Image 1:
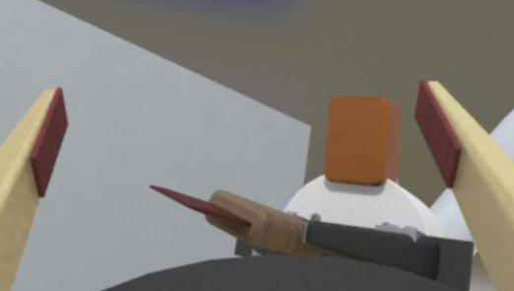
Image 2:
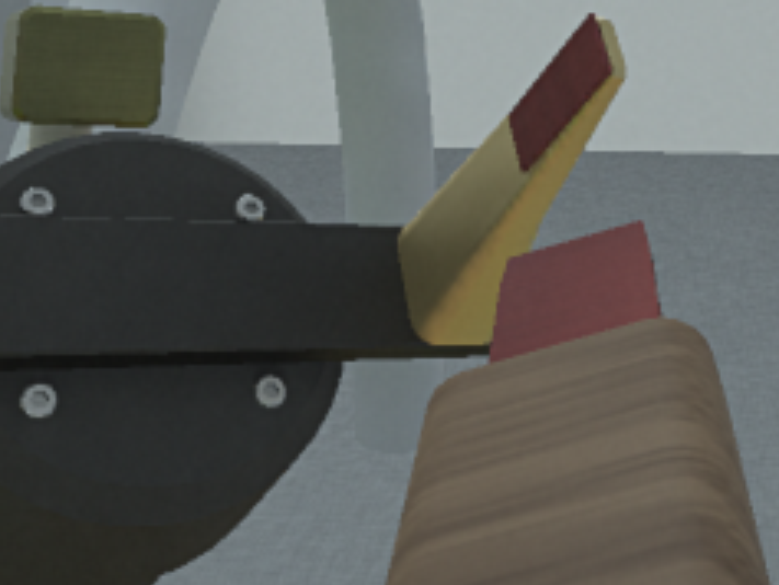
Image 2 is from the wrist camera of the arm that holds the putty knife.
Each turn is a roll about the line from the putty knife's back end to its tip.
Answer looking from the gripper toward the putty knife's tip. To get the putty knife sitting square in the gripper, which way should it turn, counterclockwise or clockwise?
Clockwise
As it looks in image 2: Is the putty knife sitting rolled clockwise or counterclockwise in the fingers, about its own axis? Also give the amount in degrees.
16.8° counterclockwise
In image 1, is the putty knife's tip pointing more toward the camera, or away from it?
Toward
